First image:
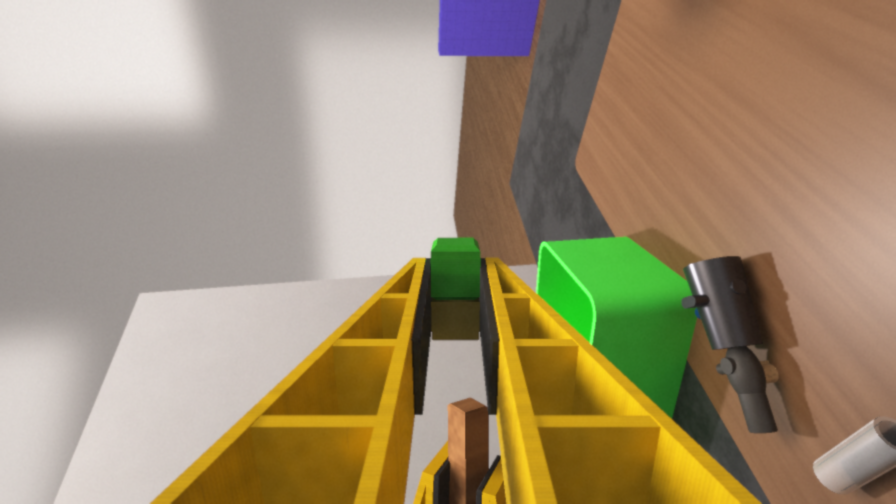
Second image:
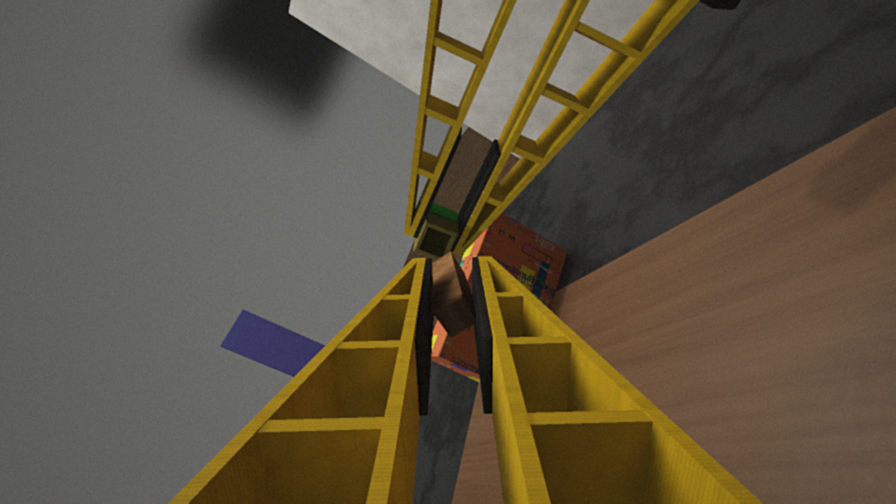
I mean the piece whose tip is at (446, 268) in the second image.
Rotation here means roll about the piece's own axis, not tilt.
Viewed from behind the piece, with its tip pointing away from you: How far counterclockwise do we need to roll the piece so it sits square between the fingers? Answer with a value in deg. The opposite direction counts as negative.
-31
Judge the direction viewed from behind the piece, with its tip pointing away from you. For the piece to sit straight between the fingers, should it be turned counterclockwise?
No
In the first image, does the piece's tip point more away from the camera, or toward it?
Toward
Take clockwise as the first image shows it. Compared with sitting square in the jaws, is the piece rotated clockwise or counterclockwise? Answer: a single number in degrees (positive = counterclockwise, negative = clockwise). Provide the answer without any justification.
-31
